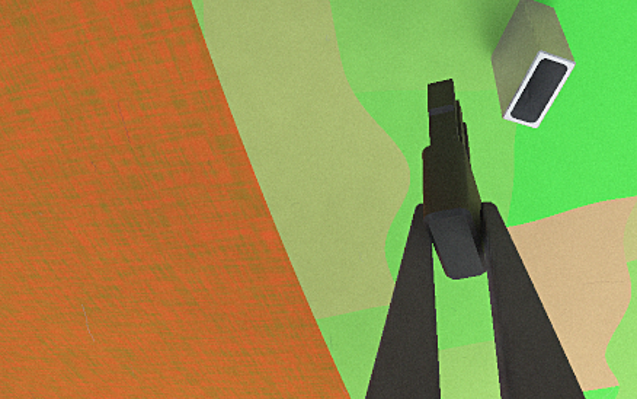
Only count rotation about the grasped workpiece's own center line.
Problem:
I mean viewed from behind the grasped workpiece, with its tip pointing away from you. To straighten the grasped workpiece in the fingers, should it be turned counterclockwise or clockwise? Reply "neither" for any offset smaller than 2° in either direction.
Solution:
Clockwise
